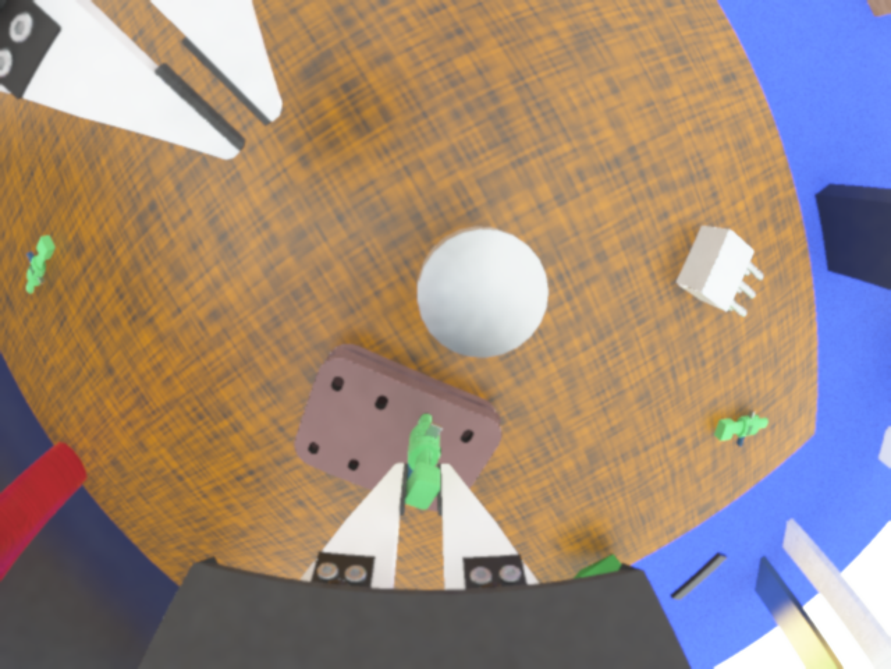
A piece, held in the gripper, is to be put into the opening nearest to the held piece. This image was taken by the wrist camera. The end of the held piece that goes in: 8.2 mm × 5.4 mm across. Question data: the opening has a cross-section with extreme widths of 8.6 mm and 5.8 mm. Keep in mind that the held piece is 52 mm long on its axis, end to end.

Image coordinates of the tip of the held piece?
(425, 420)

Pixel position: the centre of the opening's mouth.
(425, 420)

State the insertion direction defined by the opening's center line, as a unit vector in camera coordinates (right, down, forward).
[-0.03, -0.30, 0.95]

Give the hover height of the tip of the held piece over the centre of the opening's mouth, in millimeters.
6

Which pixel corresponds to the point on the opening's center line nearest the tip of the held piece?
(424, 427)

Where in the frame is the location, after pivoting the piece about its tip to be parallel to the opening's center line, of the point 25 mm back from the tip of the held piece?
(423, 451)

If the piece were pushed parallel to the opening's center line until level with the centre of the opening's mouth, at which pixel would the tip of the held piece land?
(425, 413)

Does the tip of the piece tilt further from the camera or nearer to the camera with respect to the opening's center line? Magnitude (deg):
0.0 degrees

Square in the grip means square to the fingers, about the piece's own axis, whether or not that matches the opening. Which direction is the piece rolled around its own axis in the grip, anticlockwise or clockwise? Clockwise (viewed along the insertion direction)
Clockwise

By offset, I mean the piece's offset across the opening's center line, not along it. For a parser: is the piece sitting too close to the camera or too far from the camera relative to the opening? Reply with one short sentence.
It is too close to the camera.

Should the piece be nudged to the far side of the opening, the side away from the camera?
Yes

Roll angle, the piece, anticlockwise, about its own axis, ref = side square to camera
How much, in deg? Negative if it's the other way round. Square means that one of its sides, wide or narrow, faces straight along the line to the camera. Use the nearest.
-21.9

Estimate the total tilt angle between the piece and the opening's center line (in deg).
0.0
